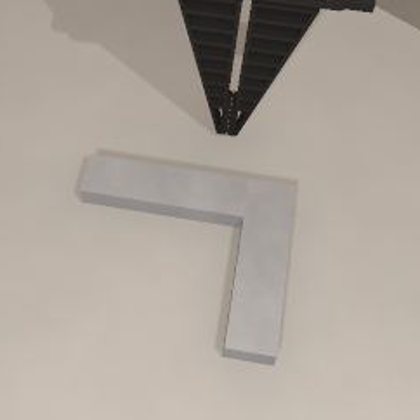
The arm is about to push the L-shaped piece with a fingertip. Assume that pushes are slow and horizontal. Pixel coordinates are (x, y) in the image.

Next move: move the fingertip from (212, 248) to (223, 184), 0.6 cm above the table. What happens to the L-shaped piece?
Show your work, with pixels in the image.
In the image, it goes mostly up.
The center of mass is at (214, 230).
The push's line passes through the center of mass.
Pushing up, through the center of mass, slides it with almost no turn.
Answer: It slides along with almost no turn.
